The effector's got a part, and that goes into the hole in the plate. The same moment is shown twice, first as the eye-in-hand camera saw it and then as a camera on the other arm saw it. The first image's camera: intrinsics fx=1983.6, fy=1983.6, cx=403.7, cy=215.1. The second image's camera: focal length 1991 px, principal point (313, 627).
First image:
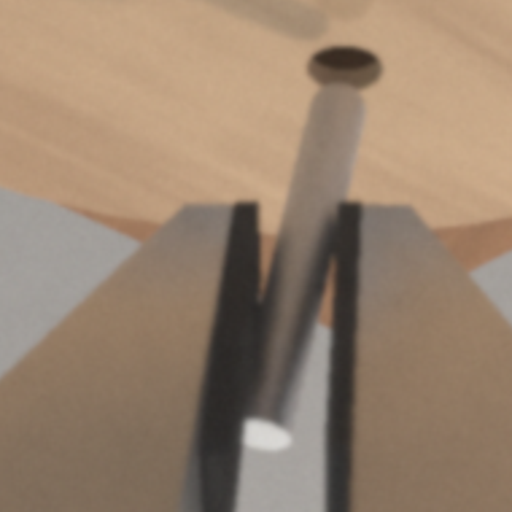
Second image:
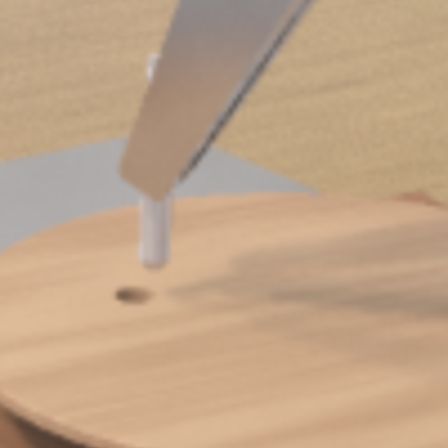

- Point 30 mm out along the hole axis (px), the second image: (132, 86)
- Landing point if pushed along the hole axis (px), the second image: (153, 297)
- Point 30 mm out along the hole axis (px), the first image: (337, 417)
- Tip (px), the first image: (343, 88)

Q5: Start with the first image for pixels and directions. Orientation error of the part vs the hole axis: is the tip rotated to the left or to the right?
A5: Right

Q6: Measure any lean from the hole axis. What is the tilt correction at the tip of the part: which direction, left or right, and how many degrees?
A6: Left, 10.2°

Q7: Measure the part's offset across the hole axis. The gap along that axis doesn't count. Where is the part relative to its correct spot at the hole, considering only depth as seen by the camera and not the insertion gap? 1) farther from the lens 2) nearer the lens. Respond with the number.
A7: 2
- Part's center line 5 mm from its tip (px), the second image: (155, 235)
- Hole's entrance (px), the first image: (344, 69)
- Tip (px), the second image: (153, 270)
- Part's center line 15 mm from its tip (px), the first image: (302, 256)
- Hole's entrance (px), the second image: (134, 294)
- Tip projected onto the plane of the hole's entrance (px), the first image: (344, 46)

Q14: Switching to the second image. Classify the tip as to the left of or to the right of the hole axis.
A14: Right

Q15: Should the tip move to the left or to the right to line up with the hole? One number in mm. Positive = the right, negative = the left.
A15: -3
